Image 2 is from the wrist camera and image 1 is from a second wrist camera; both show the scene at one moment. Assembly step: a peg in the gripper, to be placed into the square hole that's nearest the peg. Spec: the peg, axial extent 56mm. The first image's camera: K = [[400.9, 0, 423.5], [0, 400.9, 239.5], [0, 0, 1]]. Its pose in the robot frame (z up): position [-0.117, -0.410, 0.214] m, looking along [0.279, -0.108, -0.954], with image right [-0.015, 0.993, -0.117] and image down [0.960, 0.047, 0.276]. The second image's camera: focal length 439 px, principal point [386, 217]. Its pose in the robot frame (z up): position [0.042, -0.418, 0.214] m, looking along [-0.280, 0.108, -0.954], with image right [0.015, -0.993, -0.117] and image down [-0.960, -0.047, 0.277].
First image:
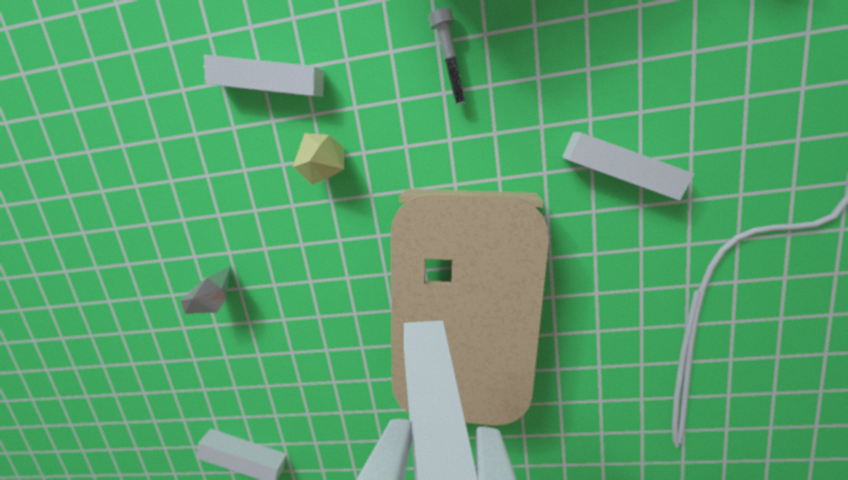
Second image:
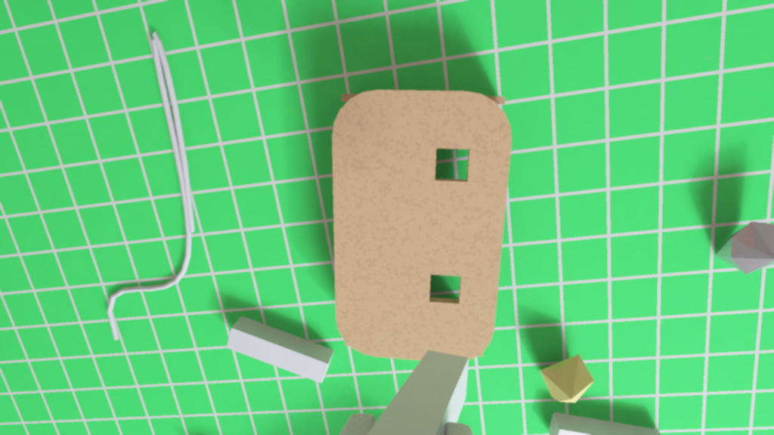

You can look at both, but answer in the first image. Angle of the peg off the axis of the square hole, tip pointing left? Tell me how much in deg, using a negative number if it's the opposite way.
15
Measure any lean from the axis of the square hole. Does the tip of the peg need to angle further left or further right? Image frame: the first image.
Further right
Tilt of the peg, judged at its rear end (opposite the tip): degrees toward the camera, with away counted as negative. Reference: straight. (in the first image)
-10°
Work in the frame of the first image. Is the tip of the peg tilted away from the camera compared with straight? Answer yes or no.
no
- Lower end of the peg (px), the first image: [423, 336]
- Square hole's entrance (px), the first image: [438, 272]
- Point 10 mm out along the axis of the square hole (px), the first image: [436, 279]
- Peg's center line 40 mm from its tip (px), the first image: [438, 442]
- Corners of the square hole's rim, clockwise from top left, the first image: [424, 258], [452, 259], [451, 285], [424, 284]
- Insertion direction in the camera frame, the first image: [0.12, -0.28, 0.95]
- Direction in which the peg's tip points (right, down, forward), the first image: [-0.10, -0.48, 0.87]
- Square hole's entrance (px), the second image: [444, 289]
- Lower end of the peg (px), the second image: [446, 373]
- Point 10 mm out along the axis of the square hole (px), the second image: [445, 299]
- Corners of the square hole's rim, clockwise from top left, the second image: [430, 274], [461, 276], [459, 303], [429, 301]
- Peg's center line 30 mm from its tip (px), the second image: [424, 417]
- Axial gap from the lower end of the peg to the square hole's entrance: 63 mm
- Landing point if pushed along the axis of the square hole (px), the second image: [444, 289]
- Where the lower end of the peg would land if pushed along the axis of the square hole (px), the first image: [438, 272]
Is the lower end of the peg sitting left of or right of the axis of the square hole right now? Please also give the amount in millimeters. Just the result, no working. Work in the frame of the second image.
0 mm
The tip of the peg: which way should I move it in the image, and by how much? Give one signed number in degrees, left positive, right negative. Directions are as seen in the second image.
12°
